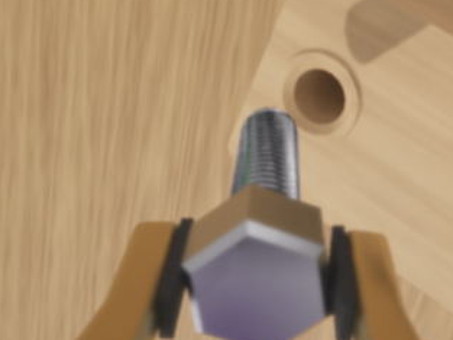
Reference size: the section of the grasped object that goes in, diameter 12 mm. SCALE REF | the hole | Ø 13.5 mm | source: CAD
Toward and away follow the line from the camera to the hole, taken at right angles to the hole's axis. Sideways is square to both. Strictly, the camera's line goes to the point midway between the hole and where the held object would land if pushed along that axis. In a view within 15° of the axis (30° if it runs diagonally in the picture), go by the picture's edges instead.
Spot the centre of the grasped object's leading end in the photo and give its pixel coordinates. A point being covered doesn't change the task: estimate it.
(269, 132)

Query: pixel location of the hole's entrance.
(315, 98)

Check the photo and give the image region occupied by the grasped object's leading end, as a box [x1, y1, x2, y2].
[241, 107, 297, 158]

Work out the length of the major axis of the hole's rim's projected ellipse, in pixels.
59 px

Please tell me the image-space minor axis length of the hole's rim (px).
50 px

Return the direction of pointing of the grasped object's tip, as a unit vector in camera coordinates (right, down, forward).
[-0.05, -0.33, 0.94]

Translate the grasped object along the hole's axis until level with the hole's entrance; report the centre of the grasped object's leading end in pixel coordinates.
(312, 109)

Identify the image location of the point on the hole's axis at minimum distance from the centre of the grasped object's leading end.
(271, 121)

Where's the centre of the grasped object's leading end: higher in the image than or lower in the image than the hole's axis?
lower

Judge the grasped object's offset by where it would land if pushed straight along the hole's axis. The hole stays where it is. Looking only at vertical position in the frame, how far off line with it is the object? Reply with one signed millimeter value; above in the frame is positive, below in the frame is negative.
-2 mm

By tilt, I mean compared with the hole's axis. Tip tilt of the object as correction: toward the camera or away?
As correction, the tip should be tilted 23° toward the camera.

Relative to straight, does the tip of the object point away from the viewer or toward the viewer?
away

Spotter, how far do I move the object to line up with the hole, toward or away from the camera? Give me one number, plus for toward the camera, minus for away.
+2 mm

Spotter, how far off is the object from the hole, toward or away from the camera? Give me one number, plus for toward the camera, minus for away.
-2 mm

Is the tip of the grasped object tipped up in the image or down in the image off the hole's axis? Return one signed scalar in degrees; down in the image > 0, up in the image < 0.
-20

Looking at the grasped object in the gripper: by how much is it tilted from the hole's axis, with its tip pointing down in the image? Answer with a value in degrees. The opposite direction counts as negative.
-20
